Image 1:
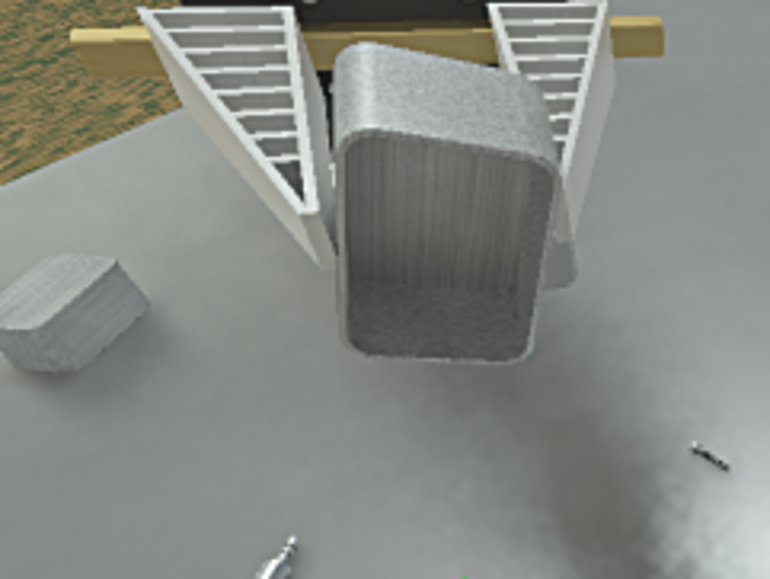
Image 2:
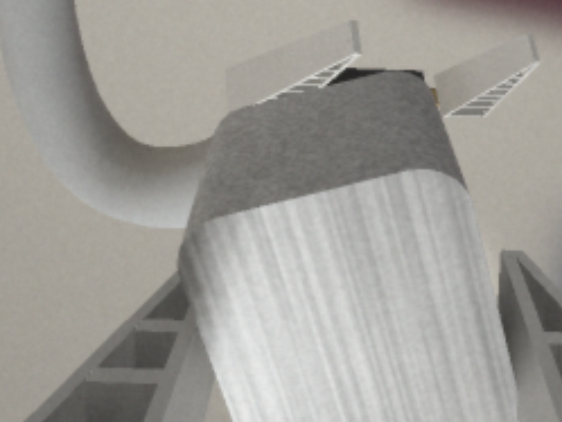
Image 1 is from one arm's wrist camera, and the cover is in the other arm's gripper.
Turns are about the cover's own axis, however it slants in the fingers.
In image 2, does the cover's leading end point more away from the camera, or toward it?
Away
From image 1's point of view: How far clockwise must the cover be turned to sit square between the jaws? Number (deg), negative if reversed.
-14.4
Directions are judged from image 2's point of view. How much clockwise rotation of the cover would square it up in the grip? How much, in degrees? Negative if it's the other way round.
14.4
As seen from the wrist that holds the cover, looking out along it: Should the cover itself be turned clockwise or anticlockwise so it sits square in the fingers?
Clockwise
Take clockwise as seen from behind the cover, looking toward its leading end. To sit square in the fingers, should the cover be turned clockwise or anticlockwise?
Clockwise
